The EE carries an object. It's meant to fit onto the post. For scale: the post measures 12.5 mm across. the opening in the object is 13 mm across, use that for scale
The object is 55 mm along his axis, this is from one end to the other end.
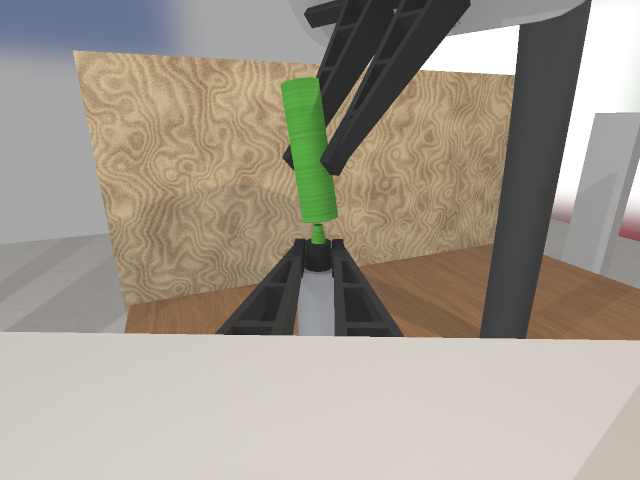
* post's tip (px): (318, 224)
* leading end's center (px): (320, 219)
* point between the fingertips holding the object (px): (309, 166)
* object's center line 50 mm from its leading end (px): (301, 96)
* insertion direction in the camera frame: [0.00, 0.95, 0.31]
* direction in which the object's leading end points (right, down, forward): [0.15, 0.96, 0.22]
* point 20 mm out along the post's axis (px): (318, 177)
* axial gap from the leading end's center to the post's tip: 2.1 mm
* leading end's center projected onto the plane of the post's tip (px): (320, 224)
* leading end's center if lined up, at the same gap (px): (318, 219)
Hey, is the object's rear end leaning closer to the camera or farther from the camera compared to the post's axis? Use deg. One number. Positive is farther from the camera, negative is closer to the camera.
6
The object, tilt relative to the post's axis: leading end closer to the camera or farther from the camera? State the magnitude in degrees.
closer, 6 degrees
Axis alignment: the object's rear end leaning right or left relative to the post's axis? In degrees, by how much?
left, 8 degrees
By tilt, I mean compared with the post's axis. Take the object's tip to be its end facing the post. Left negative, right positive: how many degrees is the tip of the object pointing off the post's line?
8°
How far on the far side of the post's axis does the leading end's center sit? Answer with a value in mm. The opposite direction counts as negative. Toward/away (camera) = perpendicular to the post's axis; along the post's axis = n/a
1.1
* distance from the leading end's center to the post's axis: 1.5 mm
